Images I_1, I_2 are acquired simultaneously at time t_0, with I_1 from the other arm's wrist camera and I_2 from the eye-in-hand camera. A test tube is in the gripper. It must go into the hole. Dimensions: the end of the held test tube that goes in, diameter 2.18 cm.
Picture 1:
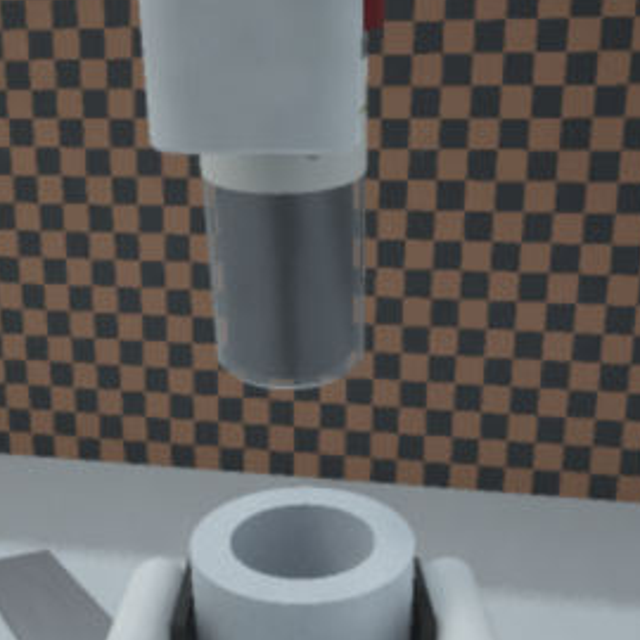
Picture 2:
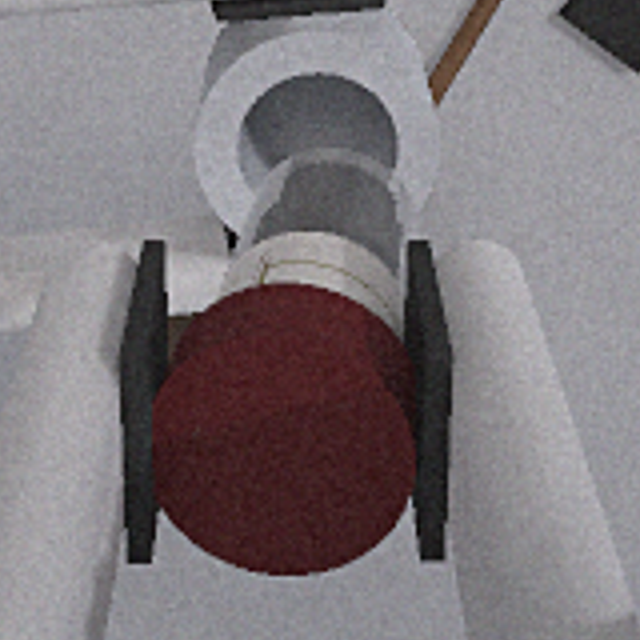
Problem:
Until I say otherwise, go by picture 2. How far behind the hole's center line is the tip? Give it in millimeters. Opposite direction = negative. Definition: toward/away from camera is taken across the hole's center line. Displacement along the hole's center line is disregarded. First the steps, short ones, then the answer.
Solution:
Picture 2: tip at [333, 223], hole at [317, 149]
Picture 1: tip at [291, 357], hole at [302, 539]
Let g be the gap along the axis, d the offset away from picture 2's camera, and s the offset to the right in picture 2
s ≈ 1.6 mm
In picture 2 it looks 9.7 mm out along the axis: 0.36 g + 0.93 d - 0.01 s = 9.7
In picture 1 it looks 27.3 mm out along the axis: 0.86 g + 0.01 d + 0.51 s = 27.3
Solving: g = 30.8 mm, d = -1.5 mm
Final answer: -1.5

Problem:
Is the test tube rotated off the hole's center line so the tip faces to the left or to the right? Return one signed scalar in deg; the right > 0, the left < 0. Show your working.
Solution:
Tip at [333, 223]
50 mm back along its center line: [287, 420]
If it were straight, that would be at [348, 426]
The difference has a component of 60.7 px to the left
At about 10.06 px/mm, that's 60.7 / 10.06 = 6.0 mm
Its tail end leans asin(6.0 / 50) = 7° that way, so its tip points to the right
Final answer: +7

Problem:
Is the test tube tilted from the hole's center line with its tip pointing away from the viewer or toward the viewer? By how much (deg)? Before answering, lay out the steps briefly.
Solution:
If it were straight, the test tube would be seen about 24° from end-on
It's seen about 24° from end-on
Its tail end leans 24 - 24 = 0°
Final answer: 0 degrees

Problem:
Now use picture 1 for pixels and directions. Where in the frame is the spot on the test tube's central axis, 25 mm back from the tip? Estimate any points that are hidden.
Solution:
[284, 191]

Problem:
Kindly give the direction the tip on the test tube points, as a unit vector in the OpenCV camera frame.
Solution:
[0.01, 0.83, 0.56]

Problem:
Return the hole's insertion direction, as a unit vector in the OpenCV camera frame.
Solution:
[0.00, 0.89, 0.45]

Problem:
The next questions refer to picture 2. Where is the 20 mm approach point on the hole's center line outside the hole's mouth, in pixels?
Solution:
[320, 201]

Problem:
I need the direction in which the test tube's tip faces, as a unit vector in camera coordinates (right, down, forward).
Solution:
[0.10, -0.30, 0.95]

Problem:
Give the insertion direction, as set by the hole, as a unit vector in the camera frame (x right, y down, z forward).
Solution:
[-0.02, -0.32, 0.95]

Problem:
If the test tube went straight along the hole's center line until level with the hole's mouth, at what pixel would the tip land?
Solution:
[327, 140]

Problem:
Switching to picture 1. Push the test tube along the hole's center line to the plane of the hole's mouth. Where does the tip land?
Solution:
[294, 534]

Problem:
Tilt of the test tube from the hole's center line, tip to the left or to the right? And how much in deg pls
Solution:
right, 1 degree
